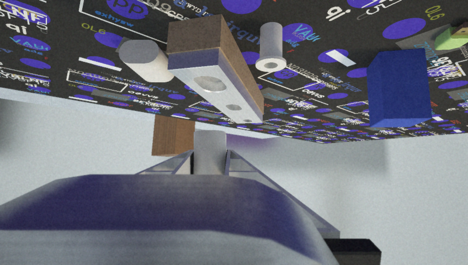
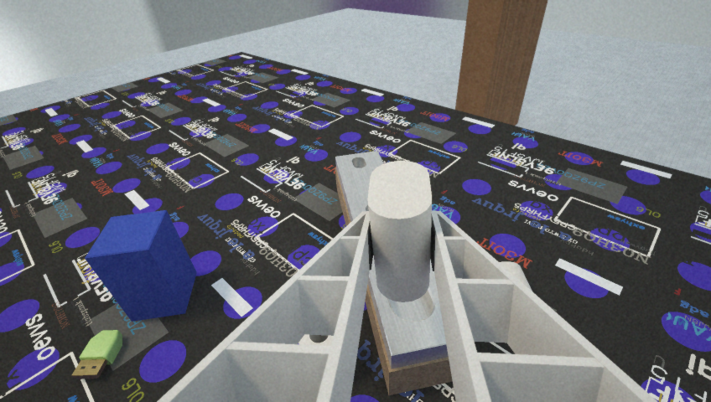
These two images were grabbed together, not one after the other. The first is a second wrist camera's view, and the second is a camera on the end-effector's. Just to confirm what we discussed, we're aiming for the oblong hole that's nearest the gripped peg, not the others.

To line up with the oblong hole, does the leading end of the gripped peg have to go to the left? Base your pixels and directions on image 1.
Yes
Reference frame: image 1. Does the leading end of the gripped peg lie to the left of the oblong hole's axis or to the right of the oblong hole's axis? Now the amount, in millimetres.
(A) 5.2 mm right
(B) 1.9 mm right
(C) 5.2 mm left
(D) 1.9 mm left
B
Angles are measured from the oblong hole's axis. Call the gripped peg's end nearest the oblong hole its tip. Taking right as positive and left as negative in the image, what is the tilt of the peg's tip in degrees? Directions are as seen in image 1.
-3°
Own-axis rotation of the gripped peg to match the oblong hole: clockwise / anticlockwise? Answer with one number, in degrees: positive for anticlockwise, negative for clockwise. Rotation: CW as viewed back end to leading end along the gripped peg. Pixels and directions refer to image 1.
16
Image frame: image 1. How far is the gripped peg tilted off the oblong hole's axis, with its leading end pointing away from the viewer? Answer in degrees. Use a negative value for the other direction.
0
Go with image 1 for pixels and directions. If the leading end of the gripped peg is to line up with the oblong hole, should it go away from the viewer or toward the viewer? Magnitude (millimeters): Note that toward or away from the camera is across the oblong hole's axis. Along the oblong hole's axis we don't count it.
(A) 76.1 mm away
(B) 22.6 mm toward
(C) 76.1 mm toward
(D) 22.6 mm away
D
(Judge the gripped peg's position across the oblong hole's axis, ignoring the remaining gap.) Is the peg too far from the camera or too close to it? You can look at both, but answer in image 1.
Too close to the camera, by 22.6 mm.
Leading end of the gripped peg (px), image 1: (210, 134)
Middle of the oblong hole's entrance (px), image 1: (210, 85)
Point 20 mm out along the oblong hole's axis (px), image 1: (209, 109)
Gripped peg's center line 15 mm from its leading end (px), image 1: (210, 156)
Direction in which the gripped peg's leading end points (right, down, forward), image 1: [-0.02, -0.99, 0.16]
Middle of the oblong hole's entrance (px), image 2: (408, 291)
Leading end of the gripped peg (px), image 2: (402, 267)
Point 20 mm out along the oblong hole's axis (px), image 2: (409, 266)
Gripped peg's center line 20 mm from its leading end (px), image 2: (401, 231)
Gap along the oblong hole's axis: 43.5 mm
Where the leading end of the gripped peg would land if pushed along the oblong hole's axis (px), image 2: (399, 328)
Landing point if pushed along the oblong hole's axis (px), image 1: (213, 74)
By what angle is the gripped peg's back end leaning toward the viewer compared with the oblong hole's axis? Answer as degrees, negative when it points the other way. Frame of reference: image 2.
0
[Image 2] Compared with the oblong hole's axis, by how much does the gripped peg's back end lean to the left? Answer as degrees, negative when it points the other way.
3
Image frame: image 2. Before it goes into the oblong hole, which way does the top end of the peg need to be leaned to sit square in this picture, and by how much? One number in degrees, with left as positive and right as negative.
-3°
